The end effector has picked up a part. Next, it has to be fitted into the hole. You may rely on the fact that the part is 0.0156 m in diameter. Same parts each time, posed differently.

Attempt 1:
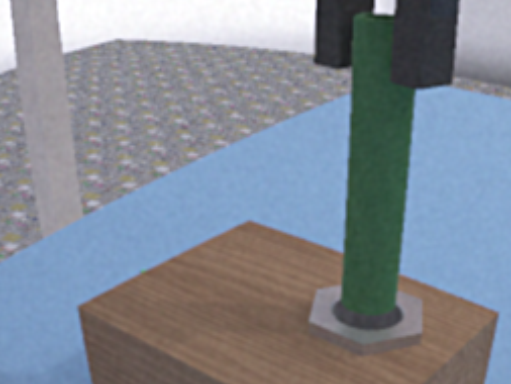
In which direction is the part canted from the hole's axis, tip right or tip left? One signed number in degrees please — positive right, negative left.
0

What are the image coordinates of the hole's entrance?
(367, 310)

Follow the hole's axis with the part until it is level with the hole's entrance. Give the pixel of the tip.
(367, 310)

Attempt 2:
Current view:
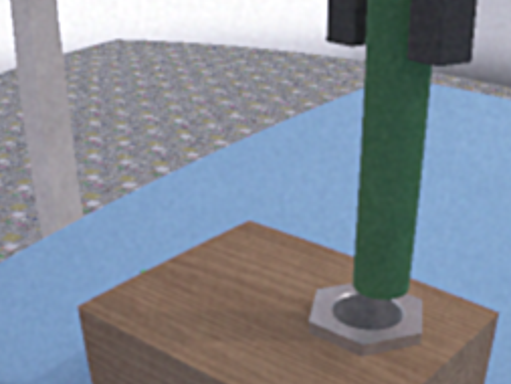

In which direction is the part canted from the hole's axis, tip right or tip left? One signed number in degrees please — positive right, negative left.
0

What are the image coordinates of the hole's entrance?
(367, 310)

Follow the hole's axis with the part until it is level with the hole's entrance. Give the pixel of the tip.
(378, 315)

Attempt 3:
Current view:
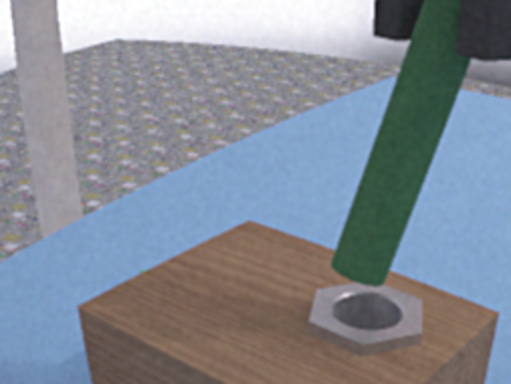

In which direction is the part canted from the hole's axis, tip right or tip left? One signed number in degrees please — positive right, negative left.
-15

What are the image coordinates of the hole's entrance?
(367, 310)

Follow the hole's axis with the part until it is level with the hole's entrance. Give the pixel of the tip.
(355, 311)

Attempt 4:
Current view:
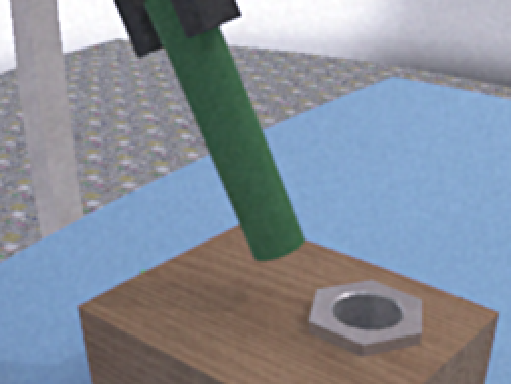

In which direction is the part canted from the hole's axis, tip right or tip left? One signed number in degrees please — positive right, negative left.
21

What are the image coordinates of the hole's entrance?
(367, 310)

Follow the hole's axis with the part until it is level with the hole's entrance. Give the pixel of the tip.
(279, 289)

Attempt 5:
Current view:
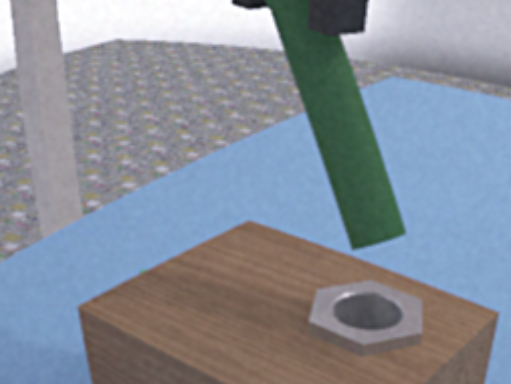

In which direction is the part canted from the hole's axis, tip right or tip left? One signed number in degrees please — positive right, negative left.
22

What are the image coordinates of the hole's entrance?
(367, 310)

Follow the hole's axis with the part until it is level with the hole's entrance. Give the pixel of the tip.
(373, 307)
